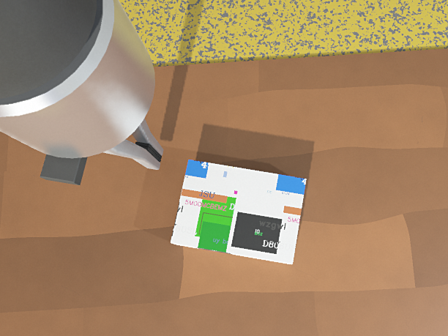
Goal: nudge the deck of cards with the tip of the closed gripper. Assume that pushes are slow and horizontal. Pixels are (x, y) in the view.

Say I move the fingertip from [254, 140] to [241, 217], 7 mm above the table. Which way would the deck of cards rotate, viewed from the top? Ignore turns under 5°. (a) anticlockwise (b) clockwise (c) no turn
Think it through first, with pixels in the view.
In the view, it goes mostly down.
The center of mass is at [240, 212].
The push's line passes through the center of mass.
Pushing down, through the center of mass, slides it with almost no turn.
Answer: c
